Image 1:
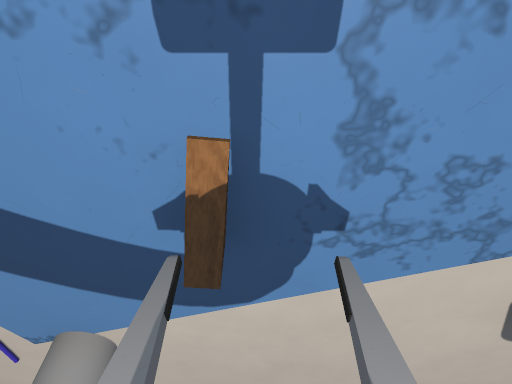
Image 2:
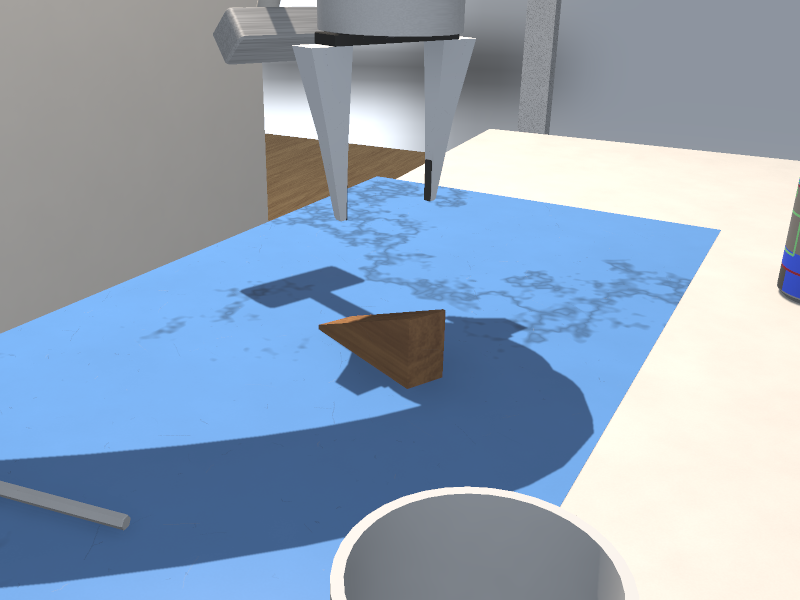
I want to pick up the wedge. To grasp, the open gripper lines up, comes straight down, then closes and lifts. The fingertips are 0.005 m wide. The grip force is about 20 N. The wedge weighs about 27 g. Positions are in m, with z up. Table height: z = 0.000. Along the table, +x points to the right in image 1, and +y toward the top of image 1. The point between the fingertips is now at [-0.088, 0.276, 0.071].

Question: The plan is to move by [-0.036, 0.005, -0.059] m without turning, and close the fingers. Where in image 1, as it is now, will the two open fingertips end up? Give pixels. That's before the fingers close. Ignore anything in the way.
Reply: [135, 162] and [250, 163]

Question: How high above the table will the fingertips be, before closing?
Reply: 0.012 m

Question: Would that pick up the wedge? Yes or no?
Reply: No

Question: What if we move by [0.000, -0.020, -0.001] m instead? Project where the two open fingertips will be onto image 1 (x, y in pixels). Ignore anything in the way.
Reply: [188, 283] and [327, 284]

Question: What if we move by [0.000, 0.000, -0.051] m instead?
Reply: [199, 180] and [317, 180]
